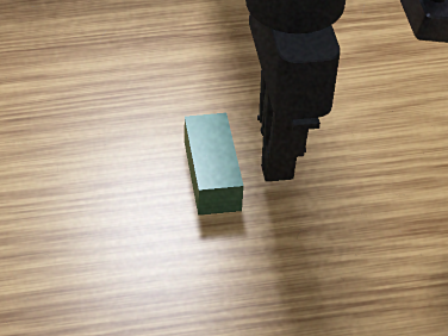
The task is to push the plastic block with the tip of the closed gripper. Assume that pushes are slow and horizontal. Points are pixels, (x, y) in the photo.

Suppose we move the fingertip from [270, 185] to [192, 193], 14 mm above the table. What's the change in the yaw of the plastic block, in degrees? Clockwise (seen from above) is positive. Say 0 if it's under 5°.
53
